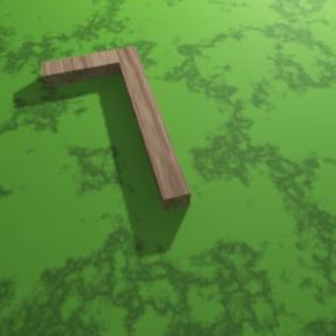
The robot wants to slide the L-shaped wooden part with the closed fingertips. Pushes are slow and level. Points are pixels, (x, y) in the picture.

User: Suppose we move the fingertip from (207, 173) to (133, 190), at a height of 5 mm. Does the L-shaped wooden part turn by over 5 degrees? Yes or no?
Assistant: Yes
